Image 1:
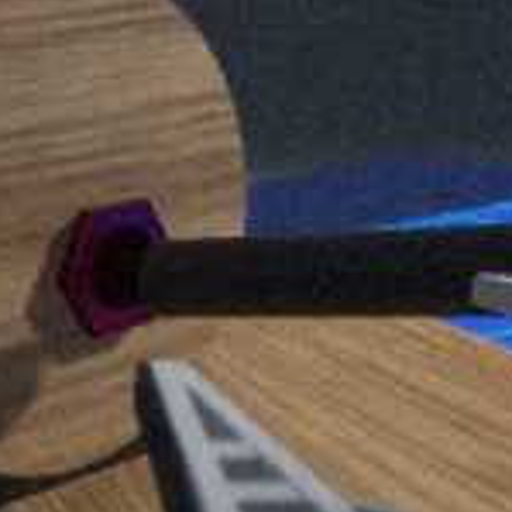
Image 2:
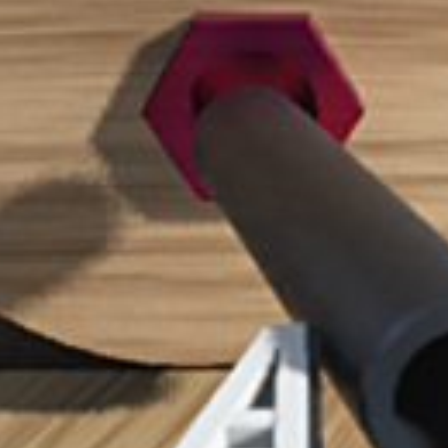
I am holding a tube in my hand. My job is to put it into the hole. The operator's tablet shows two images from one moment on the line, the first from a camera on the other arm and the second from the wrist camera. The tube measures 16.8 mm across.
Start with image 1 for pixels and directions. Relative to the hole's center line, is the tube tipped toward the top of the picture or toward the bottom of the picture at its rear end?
Up
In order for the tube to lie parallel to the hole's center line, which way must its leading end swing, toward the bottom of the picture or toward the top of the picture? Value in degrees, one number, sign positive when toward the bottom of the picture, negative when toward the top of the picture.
-10
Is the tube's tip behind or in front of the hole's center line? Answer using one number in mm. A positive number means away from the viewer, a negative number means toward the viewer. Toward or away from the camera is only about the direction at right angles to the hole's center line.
0.3
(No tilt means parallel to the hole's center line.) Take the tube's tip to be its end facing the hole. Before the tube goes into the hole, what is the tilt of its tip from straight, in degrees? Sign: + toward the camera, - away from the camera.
+11°
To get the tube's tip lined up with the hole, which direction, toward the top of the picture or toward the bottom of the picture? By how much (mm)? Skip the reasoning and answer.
0.7 mm up
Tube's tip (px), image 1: (160, 278)
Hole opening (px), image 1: (125, 269)
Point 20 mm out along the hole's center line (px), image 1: (189, 281)
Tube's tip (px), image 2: (249, 144)
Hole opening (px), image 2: (252, 113)
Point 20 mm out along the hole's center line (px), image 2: (247, 161)
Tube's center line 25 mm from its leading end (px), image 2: (290, 191)
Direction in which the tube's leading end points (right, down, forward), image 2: [-0.24, -0.43, 0.87]
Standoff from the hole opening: 11.3 mm
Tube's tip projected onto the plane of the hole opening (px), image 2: (252, 118)
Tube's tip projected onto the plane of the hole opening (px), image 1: (125, 272)
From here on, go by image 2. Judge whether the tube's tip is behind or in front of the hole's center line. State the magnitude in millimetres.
0.7 mm behind
